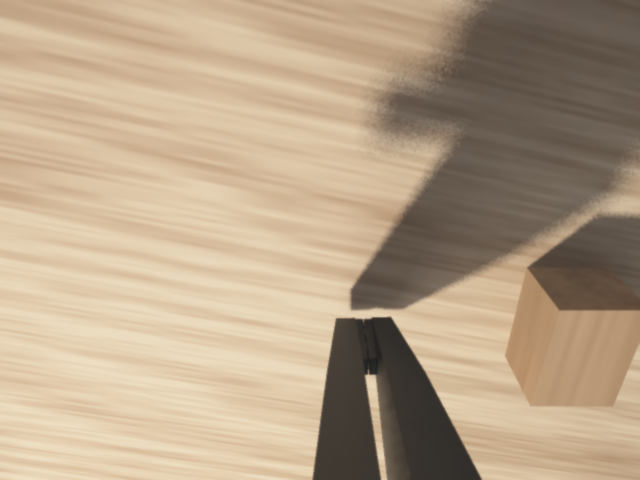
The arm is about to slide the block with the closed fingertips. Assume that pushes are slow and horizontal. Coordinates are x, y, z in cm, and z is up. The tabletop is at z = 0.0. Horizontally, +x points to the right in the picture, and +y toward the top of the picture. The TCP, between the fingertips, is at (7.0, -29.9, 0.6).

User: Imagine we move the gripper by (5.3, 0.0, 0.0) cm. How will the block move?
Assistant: It slides along with almost no turn.
